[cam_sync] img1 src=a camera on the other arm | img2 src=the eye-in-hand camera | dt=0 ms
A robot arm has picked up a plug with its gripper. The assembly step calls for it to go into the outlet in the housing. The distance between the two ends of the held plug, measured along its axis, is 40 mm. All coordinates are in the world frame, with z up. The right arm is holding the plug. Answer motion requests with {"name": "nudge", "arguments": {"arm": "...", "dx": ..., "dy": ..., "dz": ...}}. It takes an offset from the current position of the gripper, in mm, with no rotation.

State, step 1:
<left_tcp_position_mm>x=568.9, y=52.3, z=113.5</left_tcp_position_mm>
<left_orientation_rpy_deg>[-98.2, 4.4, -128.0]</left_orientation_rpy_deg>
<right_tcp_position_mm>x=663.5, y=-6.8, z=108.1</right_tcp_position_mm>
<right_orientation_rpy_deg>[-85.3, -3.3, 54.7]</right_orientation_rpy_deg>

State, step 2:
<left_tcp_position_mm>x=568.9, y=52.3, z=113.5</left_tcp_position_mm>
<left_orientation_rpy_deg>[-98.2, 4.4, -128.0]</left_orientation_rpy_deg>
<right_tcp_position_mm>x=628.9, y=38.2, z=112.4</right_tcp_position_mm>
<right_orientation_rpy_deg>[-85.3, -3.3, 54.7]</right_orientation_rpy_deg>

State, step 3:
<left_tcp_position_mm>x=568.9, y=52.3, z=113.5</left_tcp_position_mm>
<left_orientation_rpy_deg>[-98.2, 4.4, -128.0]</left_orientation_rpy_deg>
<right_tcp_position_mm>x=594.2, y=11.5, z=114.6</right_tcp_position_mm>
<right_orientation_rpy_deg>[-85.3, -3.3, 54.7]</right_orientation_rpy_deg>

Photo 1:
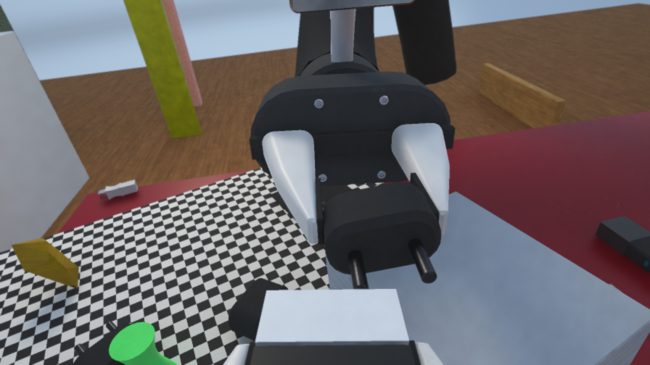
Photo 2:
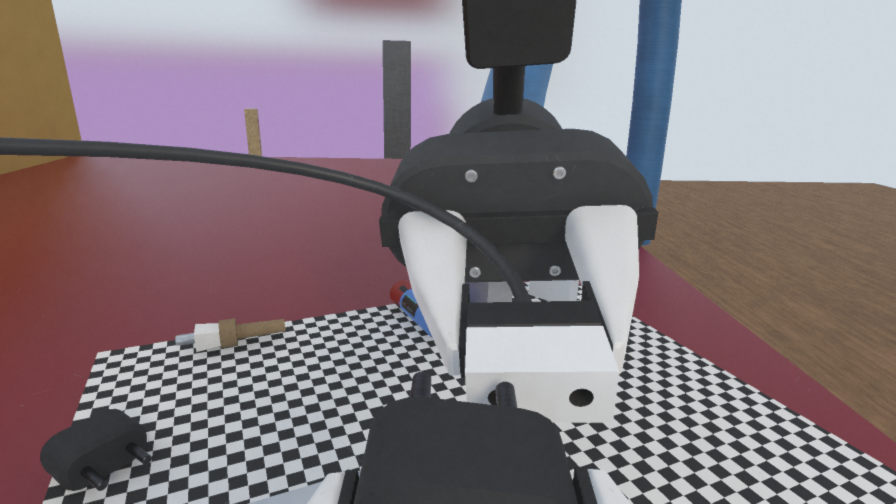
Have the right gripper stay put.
{"name": "nudge", "arguments": {"arm": "right", "dx": 0.0, "dy": 0.0, "dz": 0.0}}

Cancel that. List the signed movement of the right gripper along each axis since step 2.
x=-34.7, y=-26.7, z=2.2
